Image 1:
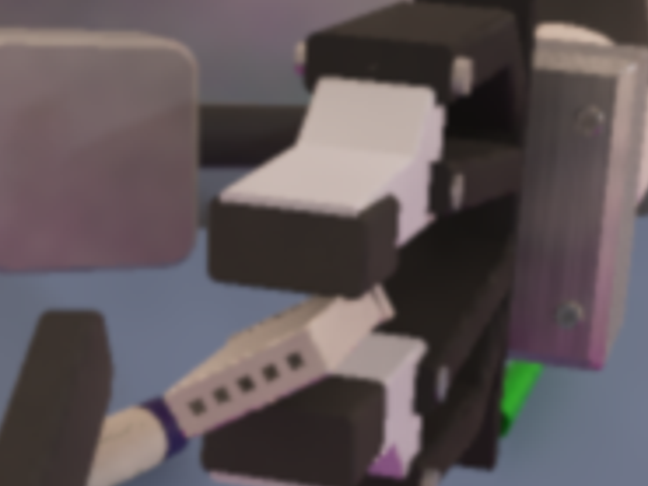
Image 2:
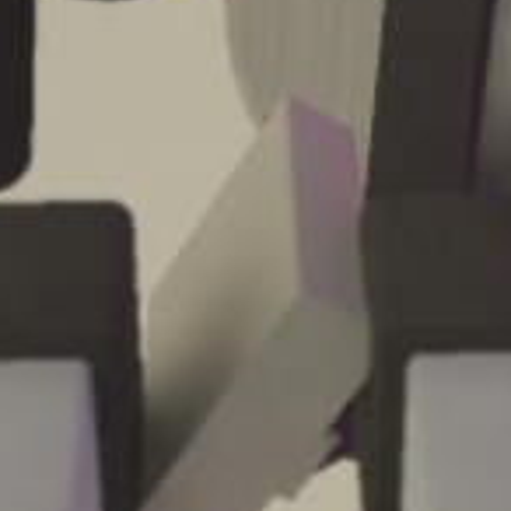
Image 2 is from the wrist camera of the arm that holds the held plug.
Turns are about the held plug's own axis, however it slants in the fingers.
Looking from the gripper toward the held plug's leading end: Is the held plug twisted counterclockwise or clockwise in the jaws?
clockwise
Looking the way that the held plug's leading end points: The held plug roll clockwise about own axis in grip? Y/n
yes
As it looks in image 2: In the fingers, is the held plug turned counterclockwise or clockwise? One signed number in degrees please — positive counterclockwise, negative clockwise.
-32
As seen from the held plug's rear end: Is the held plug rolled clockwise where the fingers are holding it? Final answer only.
yes
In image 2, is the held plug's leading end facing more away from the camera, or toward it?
away
